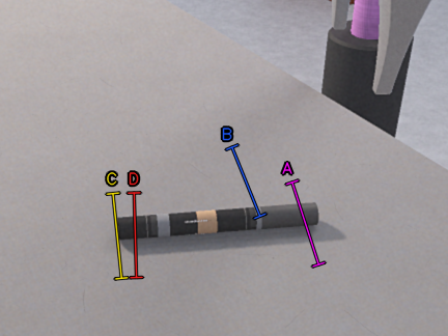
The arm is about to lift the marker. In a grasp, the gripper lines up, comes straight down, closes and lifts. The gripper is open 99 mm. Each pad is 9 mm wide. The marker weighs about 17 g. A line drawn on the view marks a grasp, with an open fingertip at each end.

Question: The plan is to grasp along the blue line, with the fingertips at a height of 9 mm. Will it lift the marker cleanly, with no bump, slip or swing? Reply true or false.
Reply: false
